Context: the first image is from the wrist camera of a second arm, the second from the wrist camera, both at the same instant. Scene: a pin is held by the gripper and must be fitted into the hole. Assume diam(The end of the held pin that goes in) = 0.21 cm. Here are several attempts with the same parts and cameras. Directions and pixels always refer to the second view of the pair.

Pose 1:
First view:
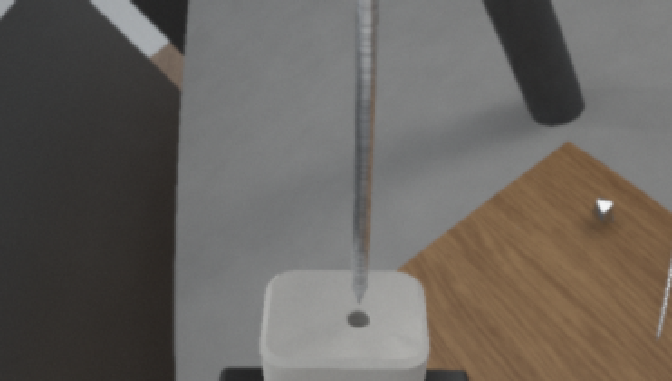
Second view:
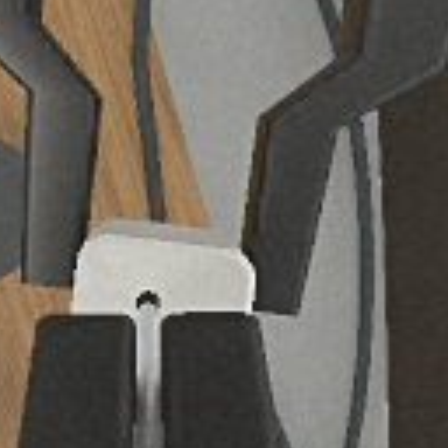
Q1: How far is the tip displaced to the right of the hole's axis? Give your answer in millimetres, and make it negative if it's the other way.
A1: 0.0

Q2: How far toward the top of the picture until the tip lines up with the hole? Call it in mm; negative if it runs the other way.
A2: 0.0

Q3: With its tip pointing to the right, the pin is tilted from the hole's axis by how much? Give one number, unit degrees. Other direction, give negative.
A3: 0
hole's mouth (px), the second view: (147, 303)
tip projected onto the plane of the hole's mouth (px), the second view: (147, 303)

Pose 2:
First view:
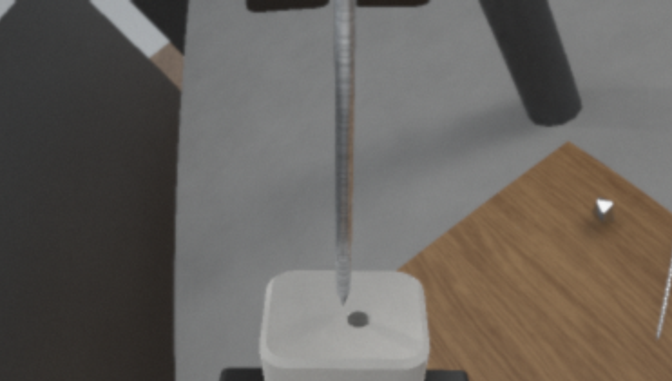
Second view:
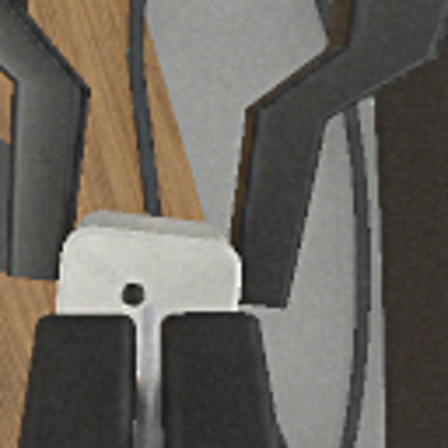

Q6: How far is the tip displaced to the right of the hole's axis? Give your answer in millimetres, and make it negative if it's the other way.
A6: 2.0

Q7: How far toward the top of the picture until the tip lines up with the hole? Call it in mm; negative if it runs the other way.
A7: 1.5

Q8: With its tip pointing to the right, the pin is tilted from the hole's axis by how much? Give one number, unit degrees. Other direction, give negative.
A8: 0
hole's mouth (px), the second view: (133, 295)
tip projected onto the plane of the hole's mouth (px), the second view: (148, 306)

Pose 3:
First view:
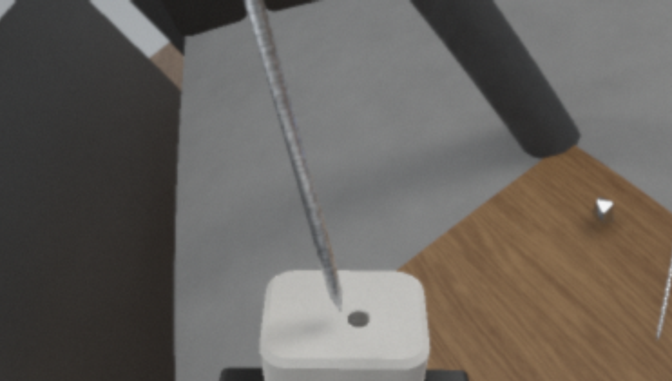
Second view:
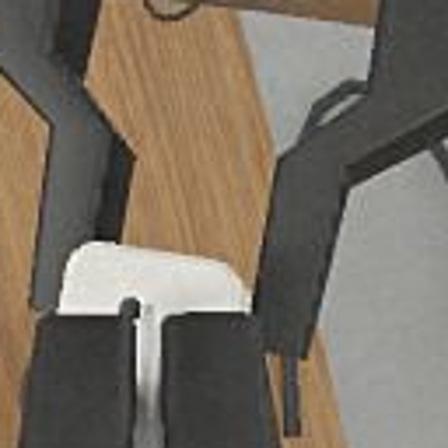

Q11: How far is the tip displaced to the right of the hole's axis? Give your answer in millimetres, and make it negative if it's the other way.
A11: 2.6

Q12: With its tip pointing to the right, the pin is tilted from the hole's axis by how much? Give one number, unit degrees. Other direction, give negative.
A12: -10
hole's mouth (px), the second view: (130, 309)
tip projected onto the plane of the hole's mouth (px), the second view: (150, 309)
